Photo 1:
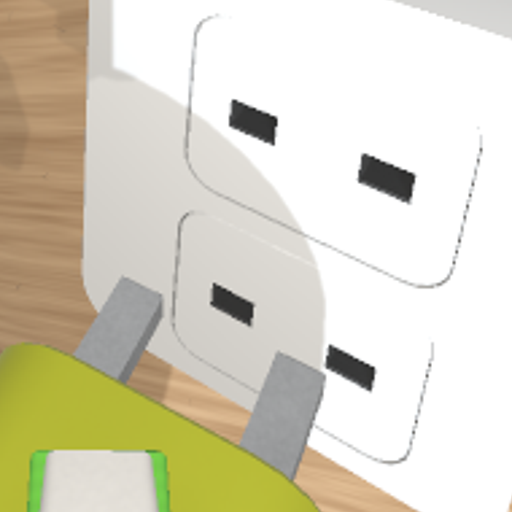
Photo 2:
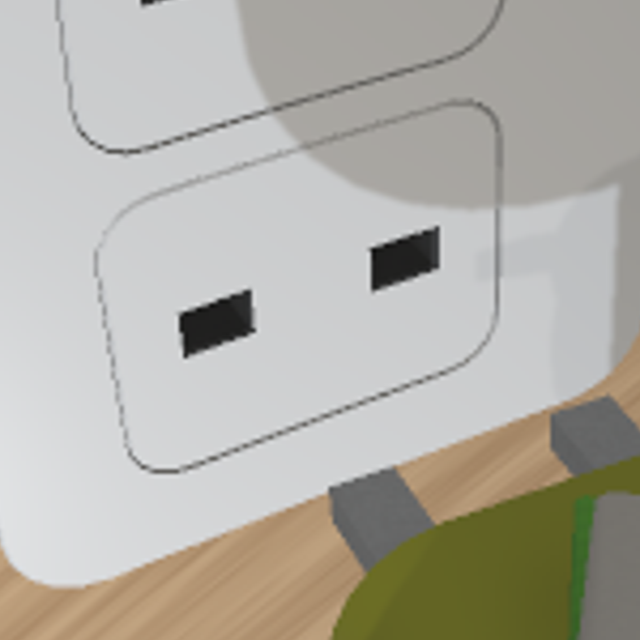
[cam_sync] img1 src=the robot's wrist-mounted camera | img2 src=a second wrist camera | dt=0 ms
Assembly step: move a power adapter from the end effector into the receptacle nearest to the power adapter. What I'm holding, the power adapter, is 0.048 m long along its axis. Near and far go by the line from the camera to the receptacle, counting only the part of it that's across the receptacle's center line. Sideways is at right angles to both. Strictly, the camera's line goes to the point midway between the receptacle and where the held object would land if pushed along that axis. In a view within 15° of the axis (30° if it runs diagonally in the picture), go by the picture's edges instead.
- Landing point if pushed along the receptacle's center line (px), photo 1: [313, 170]
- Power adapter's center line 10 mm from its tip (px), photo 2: [520, 517]
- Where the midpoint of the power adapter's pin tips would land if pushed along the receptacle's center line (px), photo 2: [310, 257]
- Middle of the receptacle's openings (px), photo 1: [316, 149]

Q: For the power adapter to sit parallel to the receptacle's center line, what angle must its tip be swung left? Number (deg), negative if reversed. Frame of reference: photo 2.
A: 2

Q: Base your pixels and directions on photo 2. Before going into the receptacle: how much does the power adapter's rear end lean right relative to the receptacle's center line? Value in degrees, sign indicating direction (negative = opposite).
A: -2
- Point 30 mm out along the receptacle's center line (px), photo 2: [448, 458]

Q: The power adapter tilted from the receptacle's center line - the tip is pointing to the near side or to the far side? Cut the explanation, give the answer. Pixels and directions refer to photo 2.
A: Far side

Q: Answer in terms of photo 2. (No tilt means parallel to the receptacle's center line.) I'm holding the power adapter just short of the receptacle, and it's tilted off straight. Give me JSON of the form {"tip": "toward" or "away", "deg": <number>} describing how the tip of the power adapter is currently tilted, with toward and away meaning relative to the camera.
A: {"tip": "away", "deg": 5}

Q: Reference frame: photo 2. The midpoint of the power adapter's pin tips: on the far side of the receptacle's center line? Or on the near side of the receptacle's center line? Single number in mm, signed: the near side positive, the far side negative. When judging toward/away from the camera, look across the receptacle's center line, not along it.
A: 3.8
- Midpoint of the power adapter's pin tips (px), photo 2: [470, 453]
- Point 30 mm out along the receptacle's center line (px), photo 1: [236, 282]
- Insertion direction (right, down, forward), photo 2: [-0.55, -0.65, 0.53]
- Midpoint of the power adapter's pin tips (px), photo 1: [219, 330]
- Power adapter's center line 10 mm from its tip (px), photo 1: [187, 397]
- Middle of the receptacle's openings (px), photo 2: [312, 290]

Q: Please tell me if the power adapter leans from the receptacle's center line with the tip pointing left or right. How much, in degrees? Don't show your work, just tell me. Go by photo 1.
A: Left, 4°
